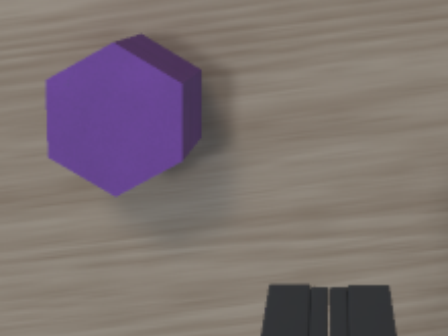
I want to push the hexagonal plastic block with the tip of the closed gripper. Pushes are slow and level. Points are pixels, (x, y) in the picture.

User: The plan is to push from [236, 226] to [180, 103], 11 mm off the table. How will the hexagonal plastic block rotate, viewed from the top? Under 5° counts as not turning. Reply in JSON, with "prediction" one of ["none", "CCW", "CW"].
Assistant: {"prediction": "CCW"}
